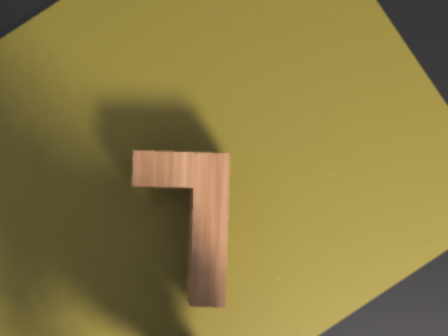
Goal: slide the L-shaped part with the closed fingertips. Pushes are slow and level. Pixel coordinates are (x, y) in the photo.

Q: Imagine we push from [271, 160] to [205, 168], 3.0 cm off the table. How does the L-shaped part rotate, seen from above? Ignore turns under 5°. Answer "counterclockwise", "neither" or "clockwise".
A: counterclockwise
